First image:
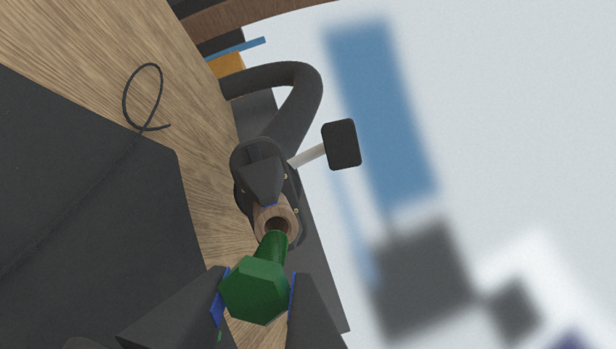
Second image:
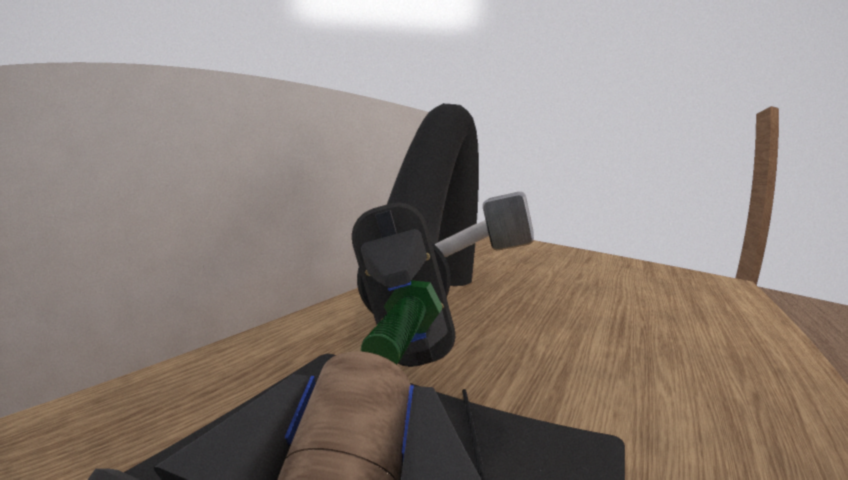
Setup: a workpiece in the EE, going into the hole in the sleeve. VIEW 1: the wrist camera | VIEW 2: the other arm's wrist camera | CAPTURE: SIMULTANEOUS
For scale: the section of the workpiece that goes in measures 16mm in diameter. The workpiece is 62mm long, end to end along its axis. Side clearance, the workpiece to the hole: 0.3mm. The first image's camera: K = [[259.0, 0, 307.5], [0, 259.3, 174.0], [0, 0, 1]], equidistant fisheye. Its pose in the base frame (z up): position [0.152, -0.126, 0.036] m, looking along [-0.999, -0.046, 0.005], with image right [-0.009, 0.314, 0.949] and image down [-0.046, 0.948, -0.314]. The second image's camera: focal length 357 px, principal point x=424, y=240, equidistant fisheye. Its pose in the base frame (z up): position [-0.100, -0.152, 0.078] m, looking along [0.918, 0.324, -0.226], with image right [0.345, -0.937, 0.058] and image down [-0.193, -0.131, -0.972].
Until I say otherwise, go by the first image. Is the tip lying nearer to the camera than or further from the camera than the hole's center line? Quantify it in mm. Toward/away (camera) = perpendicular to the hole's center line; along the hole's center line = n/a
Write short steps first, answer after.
The first image: tip at x=276, y=241, hole at x=276, y=228
The second image: tip at x=379, y=353, hole at x=365, y=386
Let g be the gap along the axis, d the offset away from the first image's camera, and s the offset to the right in the first image
s ≈ -2.5 mm
In the first image it looks 7.2 mm out along the axis: 0.41 g + 0.91 d + 0.02 s = 7.2
In the second image it looks 13.5 mm out along the axis: 0.72 g - 0.23 d + 0.65 s = 13.5
Solving: g = 20.6 mm, d = -1.3 mm
Answer: Nearer, 1.3 mm
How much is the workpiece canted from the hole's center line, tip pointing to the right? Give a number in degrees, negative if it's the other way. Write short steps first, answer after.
Tip at x=276, y=241
50 mm back along its center line: x=258, y=284
If it were straight, that would be at x=289, y=293
The difference has a component of 27.4 px to the left
At about 2.4 px/mm, that's 27.4 / 2.4 = 11.4 mm
Its back end leans asin(11.4 / 50) = 13° that way, so its tip points to the right
Answer: 13
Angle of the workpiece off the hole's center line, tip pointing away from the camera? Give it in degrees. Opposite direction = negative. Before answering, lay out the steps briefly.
Tip at x=276, y=241
50 mm back along its center line: x=258, y=284
If it were straight, that would be at x=289, y=293
The difference has a component of 13.1 px nearer to the camera
At about 1.9 px/mm, that's 13.1 / 1.9 = 6.9 mm
Its back end leans asin(6.9 / 50) = 8° that way, so its tip points further from the camera
Answer: 8
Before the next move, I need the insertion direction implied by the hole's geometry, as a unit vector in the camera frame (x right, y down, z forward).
[-0.22, -0.20, 0.95]
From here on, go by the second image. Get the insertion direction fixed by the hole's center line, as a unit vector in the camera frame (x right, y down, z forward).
[-0.05, 0.36, -0.93]
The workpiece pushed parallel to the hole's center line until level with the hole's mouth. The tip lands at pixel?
x=370, y=392
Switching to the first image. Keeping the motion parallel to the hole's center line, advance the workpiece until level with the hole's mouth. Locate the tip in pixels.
x=272, y=228
